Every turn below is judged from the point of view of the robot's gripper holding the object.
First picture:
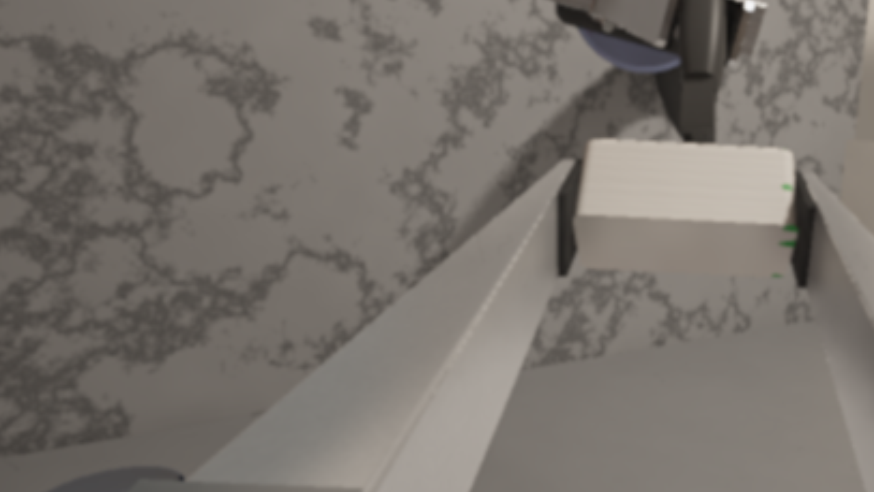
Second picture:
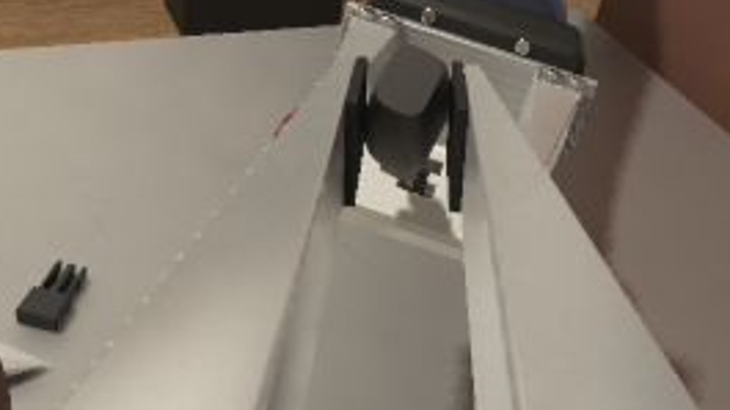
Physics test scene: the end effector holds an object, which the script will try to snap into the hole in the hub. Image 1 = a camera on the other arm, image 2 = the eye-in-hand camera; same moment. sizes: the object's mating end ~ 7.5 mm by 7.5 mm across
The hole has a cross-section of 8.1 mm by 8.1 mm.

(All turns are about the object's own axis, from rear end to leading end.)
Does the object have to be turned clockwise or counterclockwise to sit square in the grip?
counterclockwise
